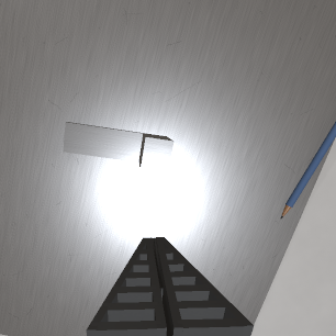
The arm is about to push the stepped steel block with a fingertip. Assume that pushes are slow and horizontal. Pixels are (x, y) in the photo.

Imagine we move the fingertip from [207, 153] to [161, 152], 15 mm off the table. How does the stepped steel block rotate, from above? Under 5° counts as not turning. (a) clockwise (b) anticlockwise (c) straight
c
